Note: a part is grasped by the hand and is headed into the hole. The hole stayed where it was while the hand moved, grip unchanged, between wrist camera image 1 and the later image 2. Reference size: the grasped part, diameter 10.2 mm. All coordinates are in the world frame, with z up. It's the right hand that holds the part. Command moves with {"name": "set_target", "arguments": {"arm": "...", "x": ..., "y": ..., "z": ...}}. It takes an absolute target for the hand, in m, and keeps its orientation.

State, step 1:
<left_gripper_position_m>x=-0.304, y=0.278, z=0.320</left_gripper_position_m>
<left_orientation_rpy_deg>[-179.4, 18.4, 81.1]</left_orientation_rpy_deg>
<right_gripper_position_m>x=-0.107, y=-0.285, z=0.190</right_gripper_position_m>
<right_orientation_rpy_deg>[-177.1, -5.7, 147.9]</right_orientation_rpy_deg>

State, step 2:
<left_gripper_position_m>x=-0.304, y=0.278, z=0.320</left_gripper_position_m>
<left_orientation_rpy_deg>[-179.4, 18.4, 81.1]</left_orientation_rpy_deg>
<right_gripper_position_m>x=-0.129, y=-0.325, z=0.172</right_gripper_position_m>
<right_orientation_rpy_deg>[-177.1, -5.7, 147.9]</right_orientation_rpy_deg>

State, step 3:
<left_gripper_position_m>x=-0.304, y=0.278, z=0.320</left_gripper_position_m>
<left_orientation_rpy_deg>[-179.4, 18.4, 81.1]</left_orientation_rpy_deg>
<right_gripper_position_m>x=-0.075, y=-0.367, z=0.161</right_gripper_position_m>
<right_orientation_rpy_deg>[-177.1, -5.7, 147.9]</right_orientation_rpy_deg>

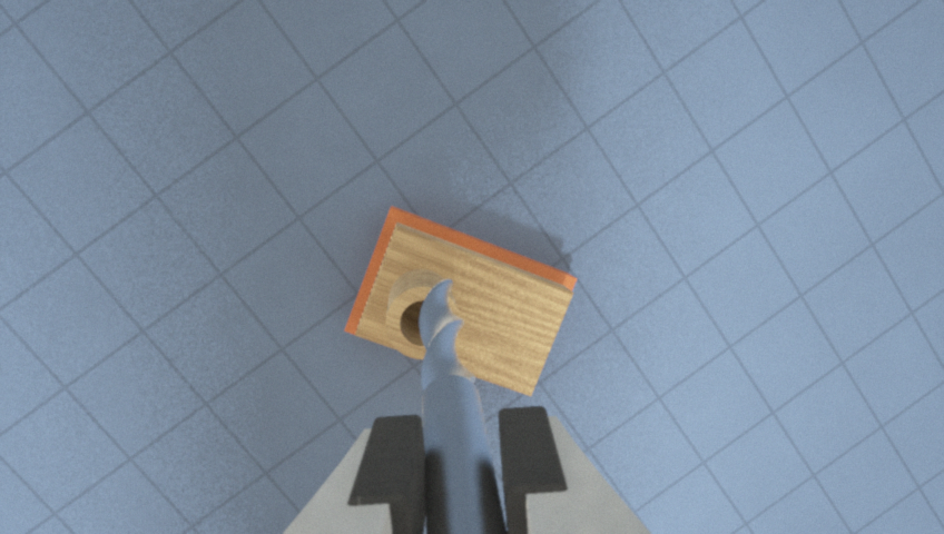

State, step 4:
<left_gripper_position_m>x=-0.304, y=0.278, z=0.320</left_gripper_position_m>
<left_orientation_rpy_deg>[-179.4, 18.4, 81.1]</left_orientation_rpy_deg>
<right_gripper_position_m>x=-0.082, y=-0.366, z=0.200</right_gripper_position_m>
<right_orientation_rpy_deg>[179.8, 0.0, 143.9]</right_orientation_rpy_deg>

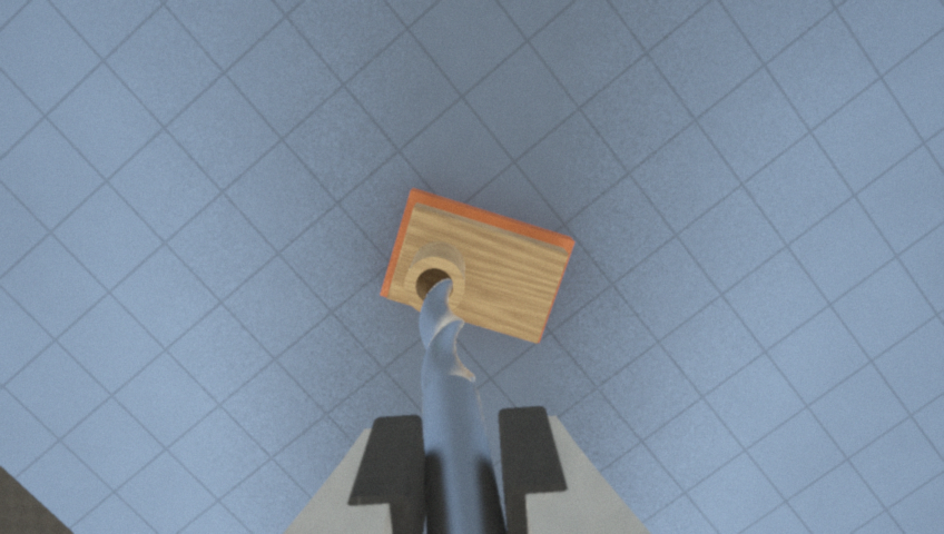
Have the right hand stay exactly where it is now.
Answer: {"name": "set_target", "arguments": {"arm": "right", "x": -0.082, "y": -0.366, "z": 0.200}}
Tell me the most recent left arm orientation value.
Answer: [-179.4, 18.4, 81.1]
